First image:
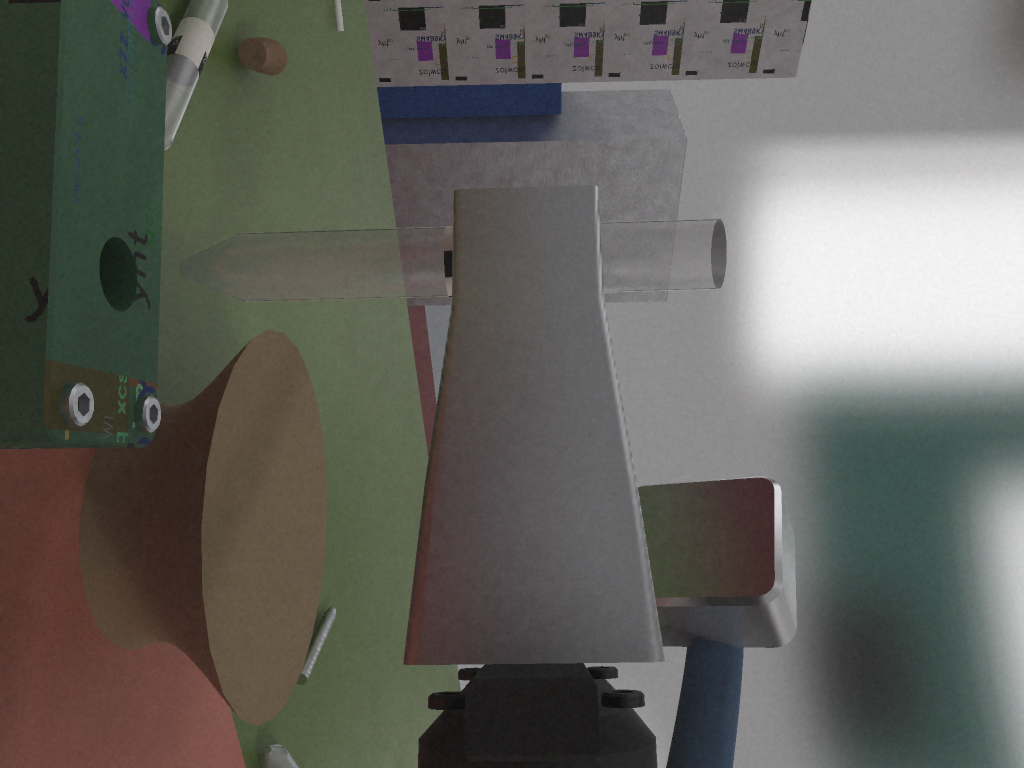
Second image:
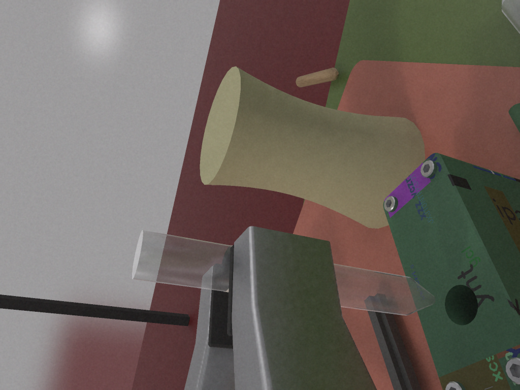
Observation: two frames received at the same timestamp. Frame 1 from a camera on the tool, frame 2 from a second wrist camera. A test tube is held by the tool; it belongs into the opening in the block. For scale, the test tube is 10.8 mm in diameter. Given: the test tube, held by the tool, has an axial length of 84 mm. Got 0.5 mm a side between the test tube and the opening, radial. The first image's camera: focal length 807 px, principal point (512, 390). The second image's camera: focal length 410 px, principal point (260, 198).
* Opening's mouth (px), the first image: (119, 274)
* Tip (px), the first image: (183, 269)
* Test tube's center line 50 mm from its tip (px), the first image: (499, 260)
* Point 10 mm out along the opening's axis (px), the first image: (181, 273)
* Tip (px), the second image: (431, 299)
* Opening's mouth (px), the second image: (460, 304)
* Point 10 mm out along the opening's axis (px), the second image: (435, 300)
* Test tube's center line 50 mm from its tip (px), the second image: (276, 275)
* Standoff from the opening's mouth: 10.6 mm
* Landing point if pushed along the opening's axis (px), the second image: (458, 303)
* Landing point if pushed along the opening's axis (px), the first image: (117, 270)
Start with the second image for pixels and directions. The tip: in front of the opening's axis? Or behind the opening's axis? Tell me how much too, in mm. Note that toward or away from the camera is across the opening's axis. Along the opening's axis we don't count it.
Behind, 0.8 mm
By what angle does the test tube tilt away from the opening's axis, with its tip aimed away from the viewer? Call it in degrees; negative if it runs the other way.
-1
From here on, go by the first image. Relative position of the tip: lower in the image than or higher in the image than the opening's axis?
Higher
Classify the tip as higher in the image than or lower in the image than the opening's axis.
Higher
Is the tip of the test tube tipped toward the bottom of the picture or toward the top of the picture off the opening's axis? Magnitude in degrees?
Down, 1 deg
